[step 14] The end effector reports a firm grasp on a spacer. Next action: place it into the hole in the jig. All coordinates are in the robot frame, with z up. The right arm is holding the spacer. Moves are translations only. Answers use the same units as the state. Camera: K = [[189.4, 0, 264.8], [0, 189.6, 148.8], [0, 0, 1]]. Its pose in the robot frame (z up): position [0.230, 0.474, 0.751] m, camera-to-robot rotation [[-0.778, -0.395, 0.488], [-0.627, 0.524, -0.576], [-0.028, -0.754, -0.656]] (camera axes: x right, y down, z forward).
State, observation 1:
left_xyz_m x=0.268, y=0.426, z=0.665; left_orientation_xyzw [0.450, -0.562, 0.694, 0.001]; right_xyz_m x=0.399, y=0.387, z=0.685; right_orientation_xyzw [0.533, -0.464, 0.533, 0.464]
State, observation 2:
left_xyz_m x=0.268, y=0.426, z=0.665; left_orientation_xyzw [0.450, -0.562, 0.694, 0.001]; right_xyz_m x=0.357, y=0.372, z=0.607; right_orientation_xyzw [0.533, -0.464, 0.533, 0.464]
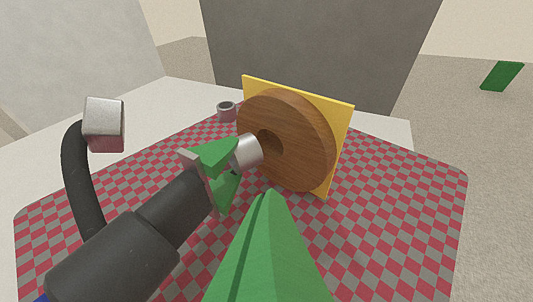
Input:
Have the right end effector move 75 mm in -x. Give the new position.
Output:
x=0.282, y=0.372, z=0.607
